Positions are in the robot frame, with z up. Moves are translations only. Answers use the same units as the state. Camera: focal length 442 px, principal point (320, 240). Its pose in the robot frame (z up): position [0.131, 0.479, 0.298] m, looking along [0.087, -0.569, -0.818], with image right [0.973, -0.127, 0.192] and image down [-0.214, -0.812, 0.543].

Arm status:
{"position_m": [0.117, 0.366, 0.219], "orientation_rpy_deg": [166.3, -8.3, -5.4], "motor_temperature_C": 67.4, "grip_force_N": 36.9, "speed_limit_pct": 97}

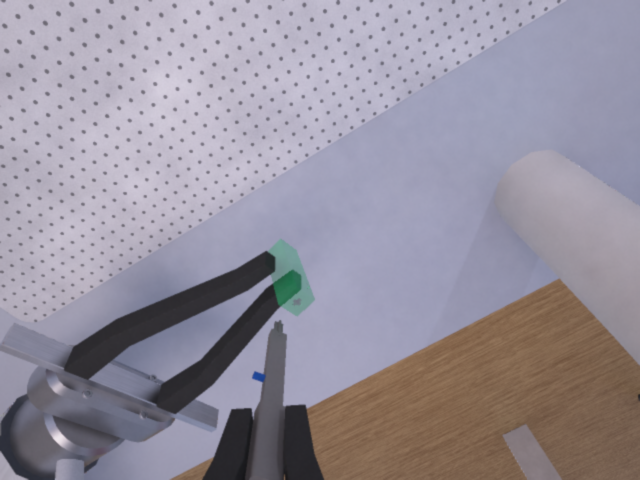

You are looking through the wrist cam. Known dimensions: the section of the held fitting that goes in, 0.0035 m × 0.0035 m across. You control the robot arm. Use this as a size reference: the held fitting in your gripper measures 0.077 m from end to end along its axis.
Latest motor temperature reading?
67.4 C

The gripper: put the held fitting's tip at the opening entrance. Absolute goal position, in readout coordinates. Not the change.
[0.126, 0.373, 0.218]
